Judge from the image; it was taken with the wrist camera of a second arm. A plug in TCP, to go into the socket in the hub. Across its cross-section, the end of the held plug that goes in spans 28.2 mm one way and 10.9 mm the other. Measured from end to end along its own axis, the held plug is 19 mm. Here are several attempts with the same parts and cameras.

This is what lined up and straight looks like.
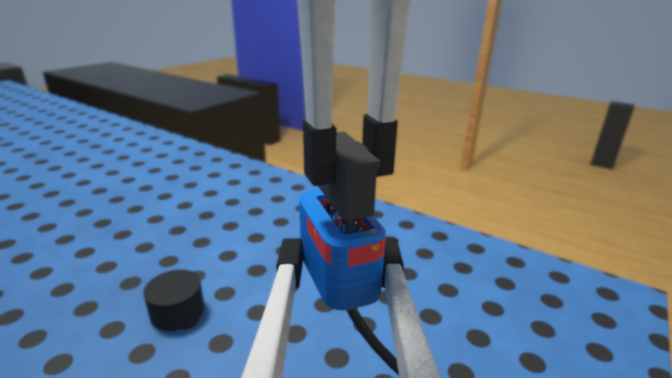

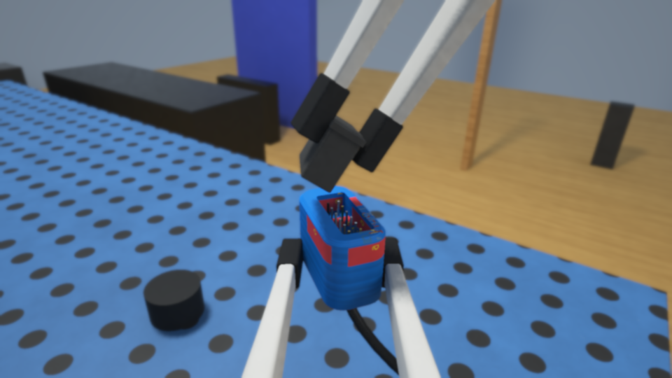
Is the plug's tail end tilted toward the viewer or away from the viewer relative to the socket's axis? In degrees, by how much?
11° away
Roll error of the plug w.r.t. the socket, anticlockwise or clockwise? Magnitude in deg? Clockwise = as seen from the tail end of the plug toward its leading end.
17° clockwise
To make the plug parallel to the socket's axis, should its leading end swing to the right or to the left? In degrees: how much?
32° right
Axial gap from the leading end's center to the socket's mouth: 15.0 mm

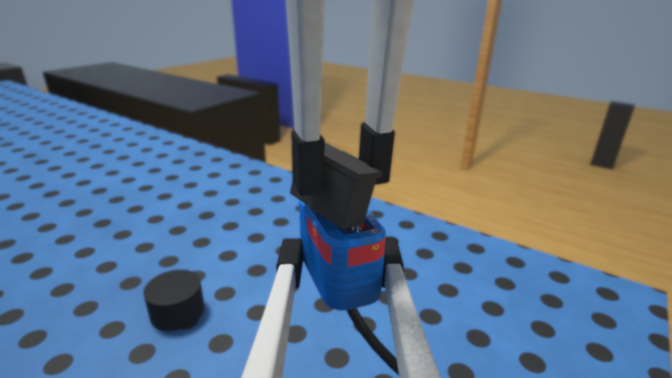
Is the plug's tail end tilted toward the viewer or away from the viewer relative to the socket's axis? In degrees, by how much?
5° away
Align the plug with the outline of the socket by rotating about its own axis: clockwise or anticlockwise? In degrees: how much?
23° clockwise
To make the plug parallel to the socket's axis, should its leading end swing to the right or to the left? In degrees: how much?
13° right
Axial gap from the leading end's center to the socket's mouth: 2.4 mm

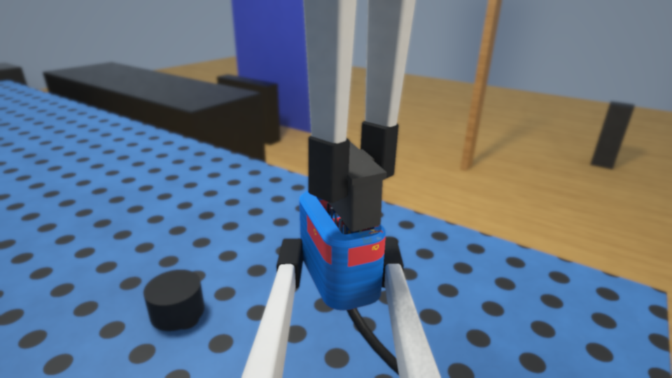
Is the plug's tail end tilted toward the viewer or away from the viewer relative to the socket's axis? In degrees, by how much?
3° toward
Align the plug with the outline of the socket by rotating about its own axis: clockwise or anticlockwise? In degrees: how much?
2° clockwise
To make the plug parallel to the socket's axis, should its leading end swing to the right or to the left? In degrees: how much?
1° left
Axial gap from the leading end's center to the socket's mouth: 2.4 mm

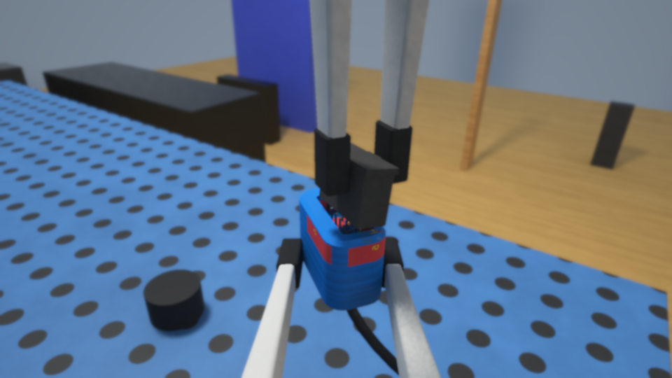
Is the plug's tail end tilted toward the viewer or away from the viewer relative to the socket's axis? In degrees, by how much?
7° away
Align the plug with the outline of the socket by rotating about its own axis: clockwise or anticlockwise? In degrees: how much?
6° clockwise
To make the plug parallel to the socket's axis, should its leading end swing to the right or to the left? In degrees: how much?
6° right
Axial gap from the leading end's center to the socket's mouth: 3.9 mm

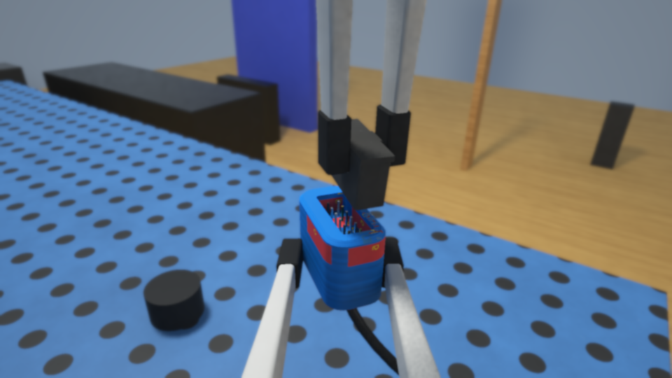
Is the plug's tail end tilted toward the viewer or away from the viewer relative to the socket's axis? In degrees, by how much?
6° toward
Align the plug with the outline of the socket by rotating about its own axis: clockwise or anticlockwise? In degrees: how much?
0°
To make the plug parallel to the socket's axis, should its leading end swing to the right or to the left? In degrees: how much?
4° right
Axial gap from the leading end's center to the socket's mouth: 7.4 mm

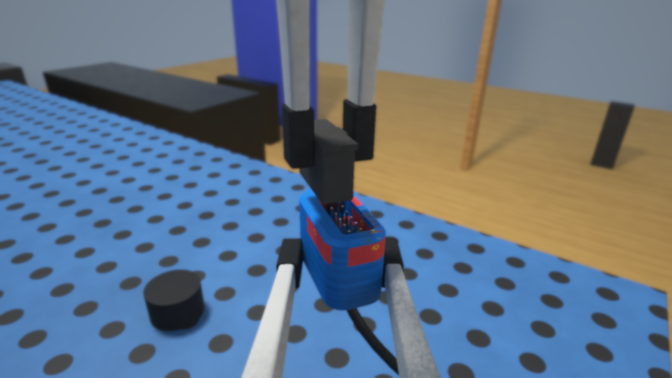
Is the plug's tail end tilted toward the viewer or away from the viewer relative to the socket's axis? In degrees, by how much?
1° away
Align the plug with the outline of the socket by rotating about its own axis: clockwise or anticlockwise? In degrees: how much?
0°
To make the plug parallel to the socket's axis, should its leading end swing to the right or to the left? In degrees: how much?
0°
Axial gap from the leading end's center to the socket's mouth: 9.1 mm

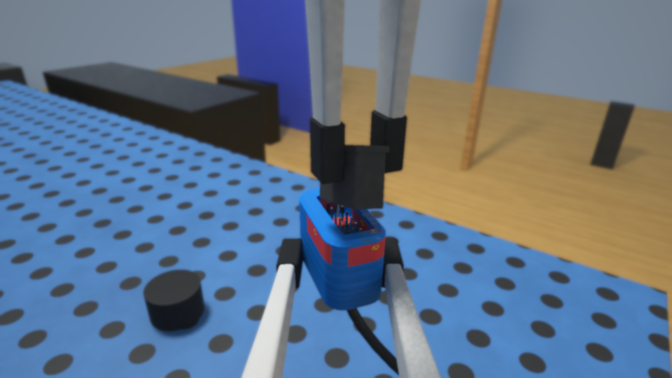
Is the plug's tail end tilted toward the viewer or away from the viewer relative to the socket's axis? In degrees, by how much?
21° away
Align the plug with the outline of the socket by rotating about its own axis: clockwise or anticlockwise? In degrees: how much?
3° clockwise
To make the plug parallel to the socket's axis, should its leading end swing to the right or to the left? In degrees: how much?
1° right
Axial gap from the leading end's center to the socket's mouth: 6.1 mm
